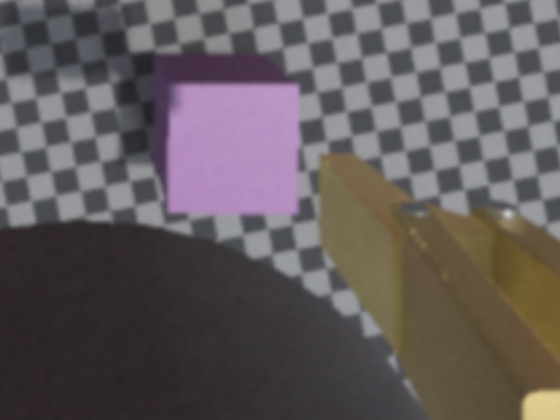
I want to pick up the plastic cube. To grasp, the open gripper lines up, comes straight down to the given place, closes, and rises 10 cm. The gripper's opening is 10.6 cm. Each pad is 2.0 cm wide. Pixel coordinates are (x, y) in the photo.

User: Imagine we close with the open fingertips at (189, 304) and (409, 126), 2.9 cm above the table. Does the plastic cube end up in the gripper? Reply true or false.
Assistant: false
